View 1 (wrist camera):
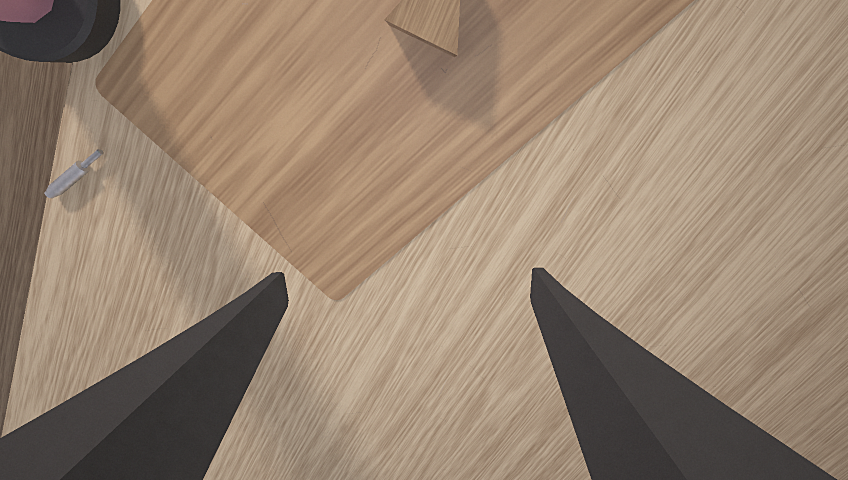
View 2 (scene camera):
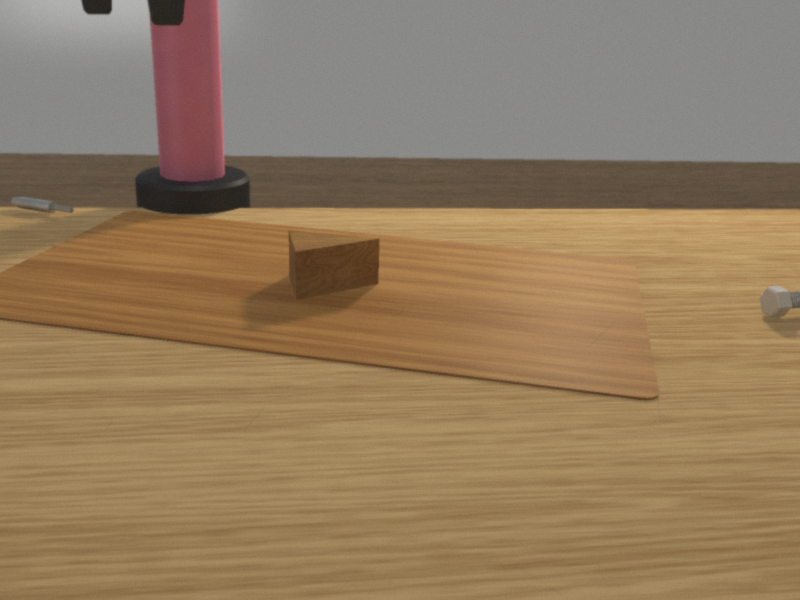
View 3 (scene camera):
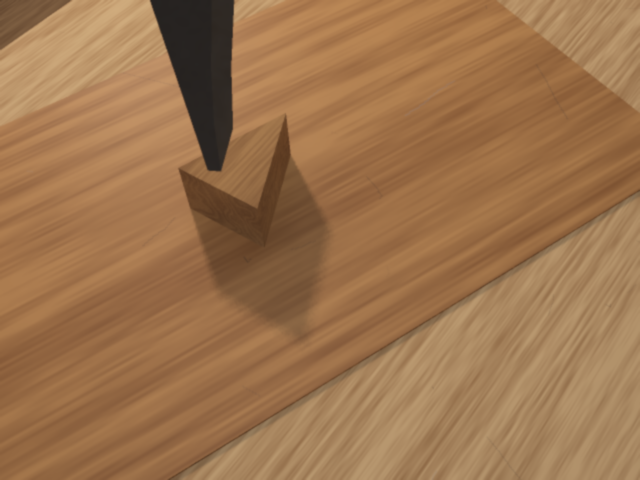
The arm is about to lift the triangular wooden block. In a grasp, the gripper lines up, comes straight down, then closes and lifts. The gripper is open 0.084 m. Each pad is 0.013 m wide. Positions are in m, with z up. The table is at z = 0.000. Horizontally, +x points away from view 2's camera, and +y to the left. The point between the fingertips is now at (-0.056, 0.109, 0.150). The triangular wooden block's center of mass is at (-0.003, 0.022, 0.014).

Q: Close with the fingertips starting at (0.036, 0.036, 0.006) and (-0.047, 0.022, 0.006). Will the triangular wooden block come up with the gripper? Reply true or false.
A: true
